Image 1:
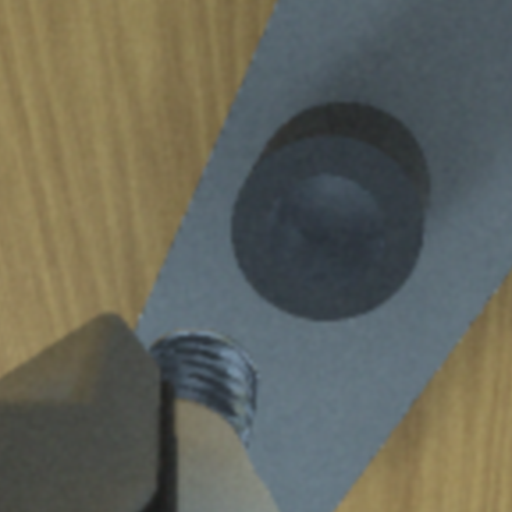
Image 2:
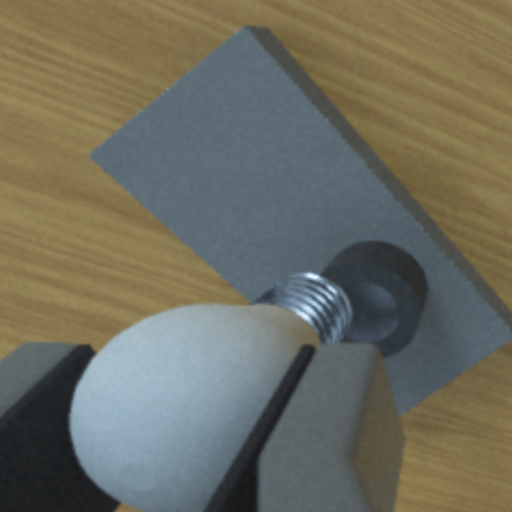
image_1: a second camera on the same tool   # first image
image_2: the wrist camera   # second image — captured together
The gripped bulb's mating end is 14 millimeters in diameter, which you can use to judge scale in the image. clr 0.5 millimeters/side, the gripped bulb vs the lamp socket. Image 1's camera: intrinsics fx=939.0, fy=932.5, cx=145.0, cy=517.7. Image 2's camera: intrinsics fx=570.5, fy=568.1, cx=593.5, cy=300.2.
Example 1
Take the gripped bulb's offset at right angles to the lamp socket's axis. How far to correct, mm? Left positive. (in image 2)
-0.9 mm

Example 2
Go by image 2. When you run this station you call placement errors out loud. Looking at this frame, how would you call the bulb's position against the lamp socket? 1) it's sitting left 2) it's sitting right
1

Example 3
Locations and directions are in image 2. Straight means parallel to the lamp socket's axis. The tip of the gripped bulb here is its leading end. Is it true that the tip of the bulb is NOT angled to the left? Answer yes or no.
yes

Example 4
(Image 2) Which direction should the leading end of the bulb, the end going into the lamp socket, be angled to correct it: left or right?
left

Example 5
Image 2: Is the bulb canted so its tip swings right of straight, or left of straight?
Right

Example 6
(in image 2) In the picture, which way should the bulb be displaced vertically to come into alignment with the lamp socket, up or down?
Down

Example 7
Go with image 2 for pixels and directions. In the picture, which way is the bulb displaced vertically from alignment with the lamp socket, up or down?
Up

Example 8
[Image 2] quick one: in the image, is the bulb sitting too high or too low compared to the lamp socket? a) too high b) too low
a
